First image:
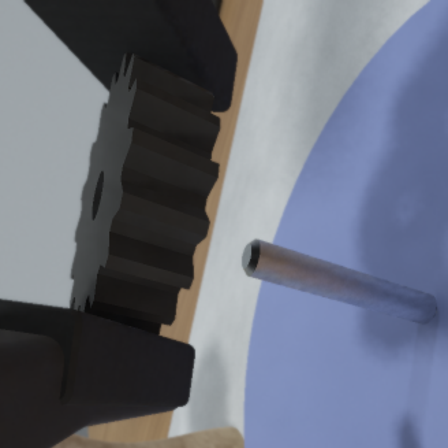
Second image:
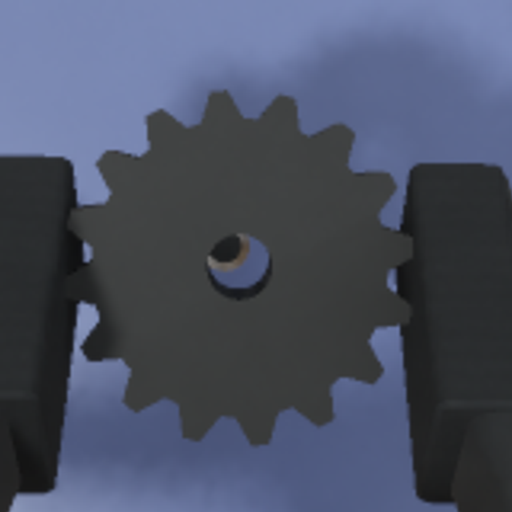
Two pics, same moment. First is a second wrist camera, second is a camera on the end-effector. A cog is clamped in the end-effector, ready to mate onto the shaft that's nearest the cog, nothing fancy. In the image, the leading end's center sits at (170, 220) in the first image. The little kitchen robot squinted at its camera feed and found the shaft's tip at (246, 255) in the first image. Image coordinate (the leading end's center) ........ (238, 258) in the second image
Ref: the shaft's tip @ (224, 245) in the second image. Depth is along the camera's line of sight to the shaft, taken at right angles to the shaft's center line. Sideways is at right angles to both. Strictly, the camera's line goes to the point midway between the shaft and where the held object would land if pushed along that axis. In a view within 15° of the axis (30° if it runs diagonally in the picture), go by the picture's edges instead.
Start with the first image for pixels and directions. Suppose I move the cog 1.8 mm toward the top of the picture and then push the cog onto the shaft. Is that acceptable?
No. That move goes the wrong way. Swing the cog's back end 2.5 degrees to the far side, pivoting on its leading end. Move the cog 1.8 mm toward the bottom of the picture. Then slide it straight on.
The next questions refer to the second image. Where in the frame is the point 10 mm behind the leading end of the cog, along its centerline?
(239, 267)
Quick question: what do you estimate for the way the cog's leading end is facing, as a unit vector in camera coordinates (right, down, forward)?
[0.00, 0.04, 1.00]
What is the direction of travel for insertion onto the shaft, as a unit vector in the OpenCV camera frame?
[0.01, 0.09, 1.00]
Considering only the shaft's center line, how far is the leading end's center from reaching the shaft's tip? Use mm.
12.8 mm
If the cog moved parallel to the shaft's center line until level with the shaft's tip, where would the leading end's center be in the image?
(238, 253)
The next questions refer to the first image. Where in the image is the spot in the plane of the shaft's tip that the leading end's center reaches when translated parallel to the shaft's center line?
(250, 244)
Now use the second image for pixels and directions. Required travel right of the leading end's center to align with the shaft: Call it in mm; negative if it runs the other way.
-1.7
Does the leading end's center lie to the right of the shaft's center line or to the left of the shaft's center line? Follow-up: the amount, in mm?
right, 1.7 mm
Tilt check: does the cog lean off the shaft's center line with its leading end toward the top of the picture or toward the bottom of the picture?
up
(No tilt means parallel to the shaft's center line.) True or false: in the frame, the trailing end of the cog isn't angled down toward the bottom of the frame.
False
